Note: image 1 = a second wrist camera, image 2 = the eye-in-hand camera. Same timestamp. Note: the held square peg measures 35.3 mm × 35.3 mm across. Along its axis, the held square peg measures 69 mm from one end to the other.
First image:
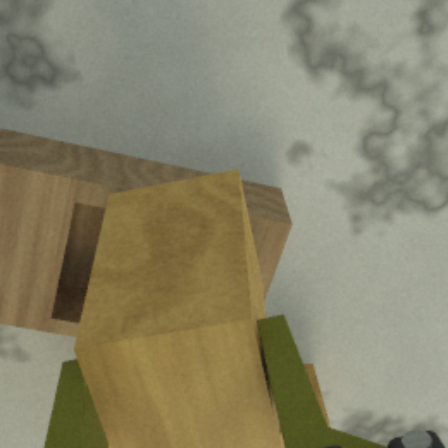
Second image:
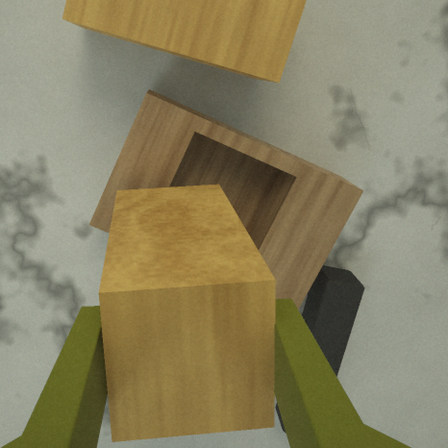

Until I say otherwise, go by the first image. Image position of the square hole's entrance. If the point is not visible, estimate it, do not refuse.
(130, 275)
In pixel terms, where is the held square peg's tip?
(187, 238)
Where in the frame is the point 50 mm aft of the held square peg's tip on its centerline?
(183, 347)
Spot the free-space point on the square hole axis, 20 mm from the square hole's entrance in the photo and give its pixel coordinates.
(129, 316)
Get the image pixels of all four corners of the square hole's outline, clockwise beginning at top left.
(74, 202), (215, 230), (181, 341), (50, 318)
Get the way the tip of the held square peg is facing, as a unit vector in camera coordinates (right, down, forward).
[0.02, -0.51, 0.86]
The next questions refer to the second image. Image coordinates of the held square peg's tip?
(170, 235)
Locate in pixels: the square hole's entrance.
(221, 204)
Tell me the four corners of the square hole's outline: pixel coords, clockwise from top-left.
(194, 131), (296, 177), (247, 272), (148, 230)
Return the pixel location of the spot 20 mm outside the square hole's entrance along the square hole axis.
(229, 223)
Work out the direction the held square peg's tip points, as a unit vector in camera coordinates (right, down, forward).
[-0.07, -0.23, 0.97]
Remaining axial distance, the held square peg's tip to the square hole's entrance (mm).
2.8 mm
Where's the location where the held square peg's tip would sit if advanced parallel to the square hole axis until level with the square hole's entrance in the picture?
(170, 232)
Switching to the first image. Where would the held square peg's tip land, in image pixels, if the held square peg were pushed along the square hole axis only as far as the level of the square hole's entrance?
(187, 233)
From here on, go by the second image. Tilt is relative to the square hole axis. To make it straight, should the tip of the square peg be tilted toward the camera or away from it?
The tip should be tilted 2° away from the camera.
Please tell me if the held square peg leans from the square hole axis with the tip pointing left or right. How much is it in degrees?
Left, 3°
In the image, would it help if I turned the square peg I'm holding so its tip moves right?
Yes
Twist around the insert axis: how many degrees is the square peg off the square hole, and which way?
27°, counterclockwise
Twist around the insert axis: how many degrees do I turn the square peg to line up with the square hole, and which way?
27°, clockwise
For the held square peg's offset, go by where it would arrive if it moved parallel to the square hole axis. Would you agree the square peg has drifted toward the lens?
No
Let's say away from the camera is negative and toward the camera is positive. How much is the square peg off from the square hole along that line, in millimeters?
-7.0 mm
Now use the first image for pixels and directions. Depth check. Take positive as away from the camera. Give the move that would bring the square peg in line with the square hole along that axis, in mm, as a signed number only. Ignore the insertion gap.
+13.4
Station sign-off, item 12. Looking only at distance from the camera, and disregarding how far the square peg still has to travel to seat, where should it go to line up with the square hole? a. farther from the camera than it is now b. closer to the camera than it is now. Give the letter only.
a
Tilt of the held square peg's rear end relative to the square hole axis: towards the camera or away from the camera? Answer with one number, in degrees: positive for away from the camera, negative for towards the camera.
-1
